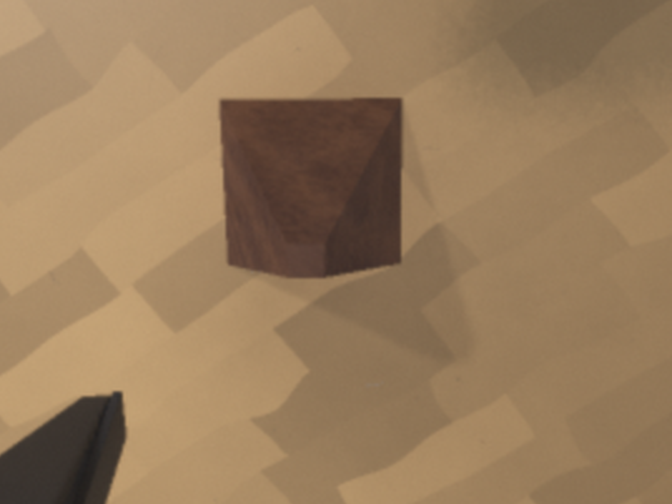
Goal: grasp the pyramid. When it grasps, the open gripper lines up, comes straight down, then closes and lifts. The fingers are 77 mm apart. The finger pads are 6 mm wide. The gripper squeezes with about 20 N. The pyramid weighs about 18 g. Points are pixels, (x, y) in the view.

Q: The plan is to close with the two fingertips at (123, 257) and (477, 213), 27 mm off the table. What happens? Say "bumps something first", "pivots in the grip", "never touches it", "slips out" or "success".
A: success
